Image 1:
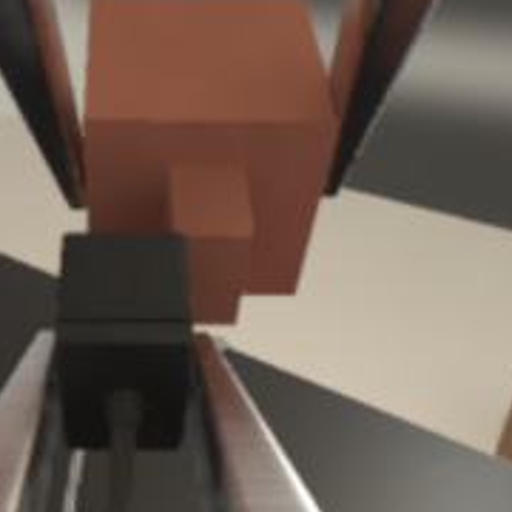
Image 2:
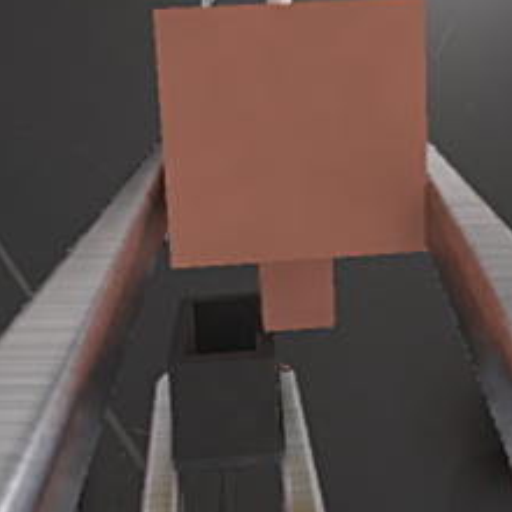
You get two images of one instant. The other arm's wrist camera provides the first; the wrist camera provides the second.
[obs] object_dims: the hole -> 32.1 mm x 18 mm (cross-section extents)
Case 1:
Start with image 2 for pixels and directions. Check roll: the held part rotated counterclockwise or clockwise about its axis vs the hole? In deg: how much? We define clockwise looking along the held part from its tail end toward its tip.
Counterclockwise, 0.4°
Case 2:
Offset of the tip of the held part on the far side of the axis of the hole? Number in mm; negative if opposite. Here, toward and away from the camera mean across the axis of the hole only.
0
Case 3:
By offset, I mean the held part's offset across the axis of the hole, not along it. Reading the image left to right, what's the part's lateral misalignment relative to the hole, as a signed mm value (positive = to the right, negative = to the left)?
+19 mm
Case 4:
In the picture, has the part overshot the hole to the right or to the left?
It has overshot to the right.
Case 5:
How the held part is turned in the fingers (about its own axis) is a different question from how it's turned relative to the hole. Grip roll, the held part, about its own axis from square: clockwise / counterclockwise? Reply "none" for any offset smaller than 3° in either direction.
Counterclockwise
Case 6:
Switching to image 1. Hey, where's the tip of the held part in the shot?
x=207, y=284
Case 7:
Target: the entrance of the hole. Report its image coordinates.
x=124, y=297
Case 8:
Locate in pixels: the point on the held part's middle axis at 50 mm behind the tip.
x=194, y=146
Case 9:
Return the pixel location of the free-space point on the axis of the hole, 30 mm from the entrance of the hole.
x=124, y=206
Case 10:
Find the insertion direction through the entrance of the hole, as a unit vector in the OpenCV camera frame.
[0.00, 0.76, -0.65]
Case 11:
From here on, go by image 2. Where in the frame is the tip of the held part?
x=293, y=303
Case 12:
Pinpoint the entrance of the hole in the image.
x=222, y=323
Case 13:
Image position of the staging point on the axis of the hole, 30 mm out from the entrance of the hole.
x=215, y=213
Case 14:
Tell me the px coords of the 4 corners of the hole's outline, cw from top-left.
x=192, y=301, x=254, y=297, x=259, y=350, x=183, y=356
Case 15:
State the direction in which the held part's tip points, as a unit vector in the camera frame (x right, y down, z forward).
[0.05, 0.99, 0.12]
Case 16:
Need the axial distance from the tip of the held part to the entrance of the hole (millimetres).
4 mm
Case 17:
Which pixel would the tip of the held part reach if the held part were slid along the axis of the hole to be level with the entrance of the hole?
x=293, y=318
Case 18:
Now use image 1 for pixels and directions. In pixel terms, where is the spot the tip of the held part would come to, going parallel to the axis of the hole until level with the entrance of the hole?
x=208, y=297
